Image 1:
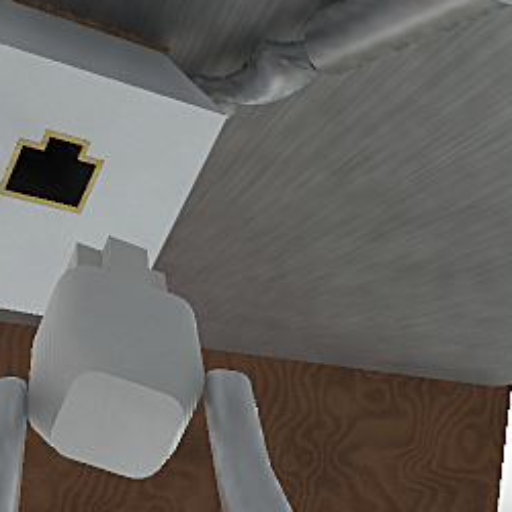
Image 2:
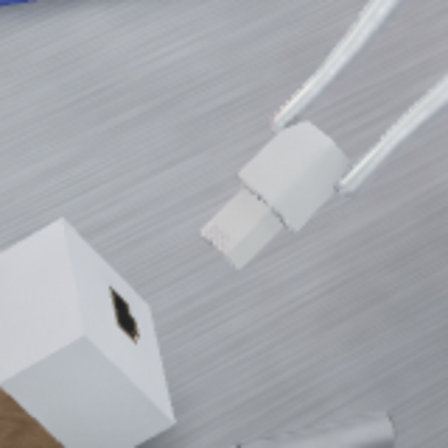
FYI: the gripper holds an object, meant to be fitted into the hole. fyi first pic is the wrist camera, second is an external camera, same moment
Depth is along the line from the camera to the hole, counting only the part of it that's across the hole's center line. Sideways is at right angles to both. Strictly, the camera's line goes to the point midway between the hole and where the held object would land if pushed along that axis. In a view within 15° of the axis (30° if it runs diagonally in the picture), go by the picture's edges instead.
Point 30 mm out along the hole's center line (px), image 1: (134, 291)
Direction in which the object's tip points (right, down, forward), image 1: [-0.04, -0.49, 0.87]
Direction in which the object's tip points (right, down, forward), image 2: [-0.71, 0.69, -0.14]
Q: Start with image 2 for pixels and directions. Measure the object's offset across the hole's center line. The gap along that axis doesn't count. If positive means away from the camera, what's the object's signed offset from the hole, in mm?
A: +0.9 mm
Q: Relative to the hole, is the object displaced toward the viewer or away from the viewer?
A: Away from the viewer
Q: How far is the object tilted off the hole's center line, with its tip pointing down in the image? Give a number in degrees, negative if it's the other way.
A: 15.5
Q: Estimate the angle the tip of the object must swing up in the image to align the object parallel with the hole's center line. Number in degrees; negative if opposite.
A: 15.5
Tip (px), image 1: (111, 280)
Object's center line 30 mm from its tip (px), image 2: (310, 158)
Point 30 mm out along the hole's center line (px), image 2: (231, 252)
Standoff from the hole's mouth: 27.2 mm
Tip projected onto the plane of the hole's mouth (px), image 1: (38, 177)
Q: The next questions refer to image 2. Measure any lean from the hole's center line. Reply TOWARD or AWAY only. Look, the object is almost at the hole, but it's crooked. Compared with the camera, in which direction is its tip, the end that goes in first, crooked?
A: TOWARD
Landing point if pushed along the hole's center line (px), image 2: (120, 307)
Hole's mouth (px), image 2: (122, 314)
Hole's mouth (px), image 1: (50, 177)
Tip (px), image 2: (218, 251)
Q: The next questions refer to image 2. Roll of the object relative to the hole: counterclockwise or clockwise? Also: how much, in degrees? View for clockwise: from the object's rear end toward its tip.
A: Counterclockwise, 2.2°
